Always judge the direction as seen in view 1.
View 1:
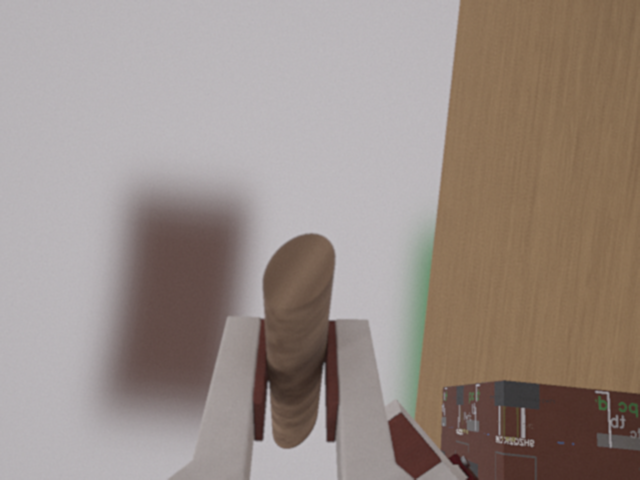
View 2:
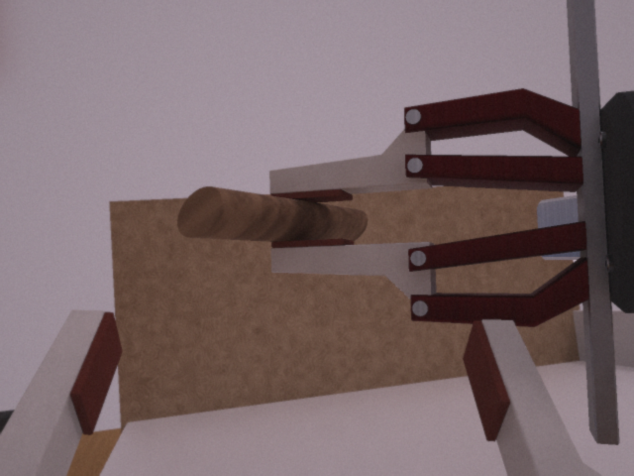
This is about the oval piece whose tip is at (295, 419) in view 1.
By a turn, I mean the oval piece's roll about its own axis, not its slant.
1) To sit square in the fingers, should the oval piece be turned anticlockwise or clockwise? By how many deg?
26.7 degrees anticlockwise
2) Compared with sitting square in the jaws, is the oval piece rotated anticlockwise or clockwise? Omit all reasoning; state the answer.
clockwise
